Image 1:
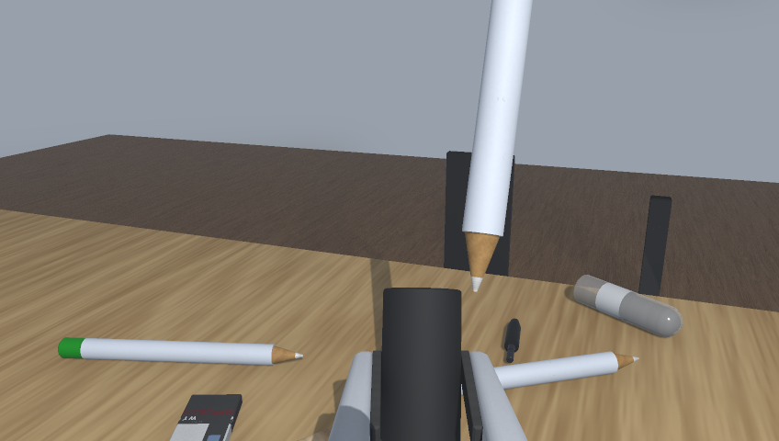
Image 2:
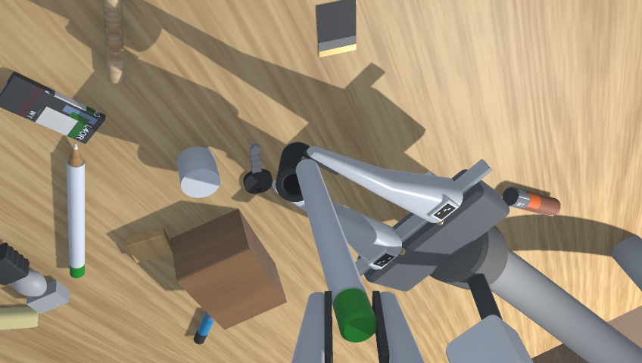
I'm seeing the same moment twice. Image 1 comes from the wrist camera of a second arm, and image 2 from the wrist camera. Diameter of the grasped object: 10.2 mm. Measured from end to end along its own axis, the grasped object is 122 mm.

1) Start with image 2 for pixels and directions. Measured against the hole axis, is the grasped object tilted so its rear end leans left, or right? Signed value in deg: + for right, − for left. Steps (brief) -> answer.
Leading end at (303, 157)
50 mm back along its center line: (319, 205)
If it were straight, that would be at (298, 206)
The difference has a component of 20.3 px right
At about 2.61 px/mm, that's 20.3 / 2.61 = 7.8 mm
Its rear end leans asin(7.8 / 50) = 9° that way, so its leading end points left
Final answer: 9

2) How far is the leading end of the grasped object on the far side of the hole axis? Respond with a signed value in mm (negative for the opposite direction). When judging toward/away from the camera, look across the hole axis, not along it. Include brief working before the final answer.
Image 2: leading end at (303, 157), hole at (294, 185)
Image 1: leading end at (475, 291), hole at (422, 289)
Let g be the gap along the axis, d the offset away from image 2's camera, and s the offset to the right in image 2
s ≈ 2.6 mm
In image 2 it looks -13.4 mm out along the axis: 0.42 g + 0.91 d - 0.01 s = -13.4
In image 1 it looks -0.2 mm out along the axis: 1.0 g + 0.03 d + 0.04 s = -0.2
Solving: g = 0.1 mm, d = -14.8 mm
Final answer: -14.8

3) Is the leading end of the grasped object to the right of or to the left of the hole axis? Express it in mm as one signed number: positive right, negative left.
2.6
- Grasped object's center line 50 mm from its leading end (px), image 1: (500, 93)
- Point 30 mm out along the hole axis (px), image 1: (424, 166)
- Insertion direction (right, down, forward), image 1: [-0.02, 0.99, -0.16]
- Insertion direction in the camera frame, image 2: [0.01, -0.42, 0.91]
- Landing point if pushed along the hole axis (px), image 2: (303, 157)
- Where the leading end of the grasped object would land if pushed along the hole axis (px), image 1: (475, 292)

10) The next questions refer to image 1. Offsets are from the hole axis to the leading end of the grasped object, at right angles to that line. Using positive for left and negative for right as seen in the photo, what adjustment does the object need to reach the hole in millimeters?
+12.7 mm
